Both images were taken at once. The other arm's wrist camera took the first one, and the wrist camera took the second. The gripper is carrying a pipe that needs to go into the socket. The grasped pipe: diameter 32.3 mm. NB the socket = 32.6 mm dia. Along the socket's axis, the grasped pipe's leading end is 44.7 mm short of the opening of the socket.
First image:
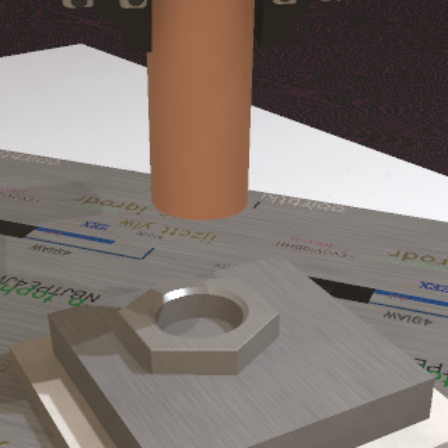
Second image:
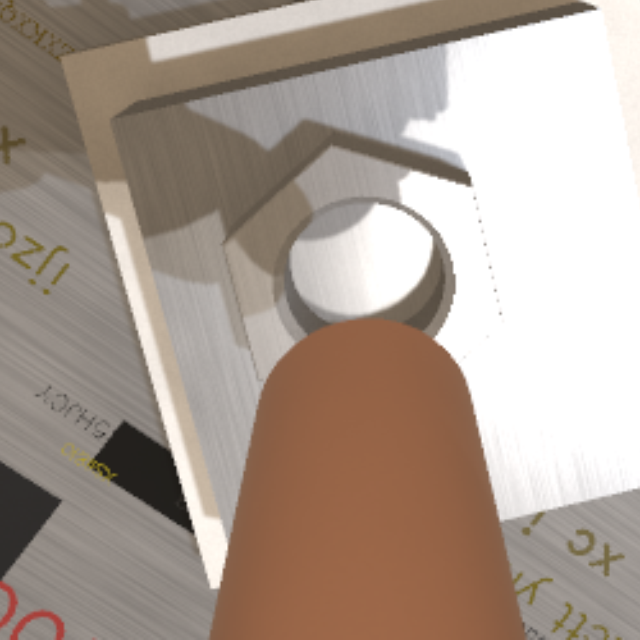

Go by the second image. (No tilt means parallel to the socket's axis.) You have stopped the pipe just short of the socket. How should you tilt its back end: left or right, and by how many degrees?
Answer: Left, 2.1°
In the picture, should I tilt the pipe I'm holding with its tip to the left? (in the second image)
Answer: No
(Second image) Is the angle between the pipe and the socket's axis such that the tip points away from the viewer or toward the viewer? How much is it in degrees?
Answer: toward, 0.7°
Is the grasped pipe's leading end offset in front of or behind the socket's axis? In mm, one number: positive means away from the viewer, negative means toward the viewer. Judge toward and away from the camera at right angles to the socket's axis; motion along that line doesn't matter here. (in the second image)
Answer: +1.6
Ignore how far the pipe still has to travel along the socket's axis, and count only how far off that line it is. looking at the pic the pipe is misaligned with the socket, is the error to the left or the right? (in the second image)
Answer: to the right
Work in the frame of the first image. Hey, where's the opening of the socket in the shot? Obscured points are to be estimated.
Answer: (199, 311)
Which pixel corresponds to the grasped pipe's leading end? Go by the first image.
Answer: (199, 199)
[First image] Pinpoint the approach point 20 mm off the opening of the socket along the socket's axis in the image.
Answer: (197, 262)
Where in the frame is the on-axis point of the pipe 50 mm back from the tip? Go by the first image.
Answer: (200, 49)
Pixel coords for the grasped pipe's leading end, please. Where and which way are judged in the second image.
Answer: (365, 420)
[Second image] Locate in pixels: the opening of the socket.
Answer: (364, 284)
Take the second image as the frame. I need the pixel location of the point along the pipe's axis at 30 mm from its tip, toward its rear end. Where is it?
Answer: (367, 574)
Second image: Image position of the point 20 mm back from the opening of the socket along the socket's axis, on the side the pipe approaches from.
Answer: (361, 331)
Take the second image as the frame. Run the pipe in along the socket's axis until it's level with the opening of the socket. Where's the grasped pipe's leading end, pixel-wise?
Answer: (372, 292)
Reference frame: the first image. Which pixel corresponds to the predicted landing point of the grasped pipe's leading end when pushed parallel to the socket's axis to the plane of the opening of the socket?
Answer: (204, 312)
